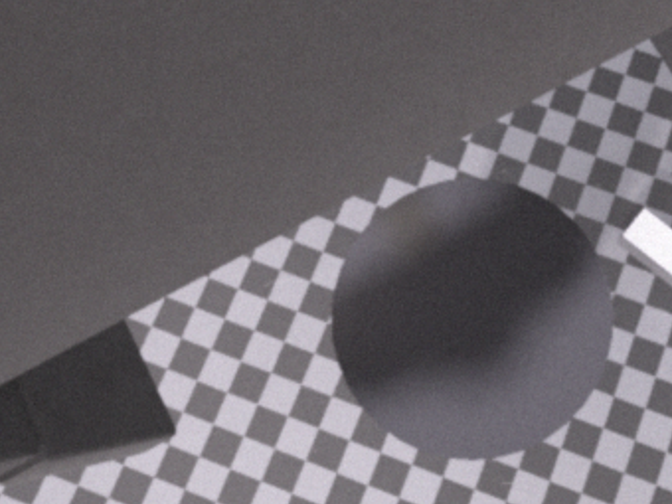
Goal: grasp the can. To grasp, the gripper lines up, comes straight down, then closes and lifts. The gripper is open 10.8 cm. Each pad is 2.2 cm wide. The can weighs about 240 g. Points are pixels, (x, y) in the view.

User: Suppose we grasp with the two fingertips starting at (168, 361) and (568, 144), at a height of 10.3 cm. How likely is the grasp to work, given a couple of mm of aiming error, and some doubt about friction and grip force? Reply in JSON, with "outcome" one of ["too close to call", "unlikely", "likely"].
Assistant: {"outcome": "unlikely"}
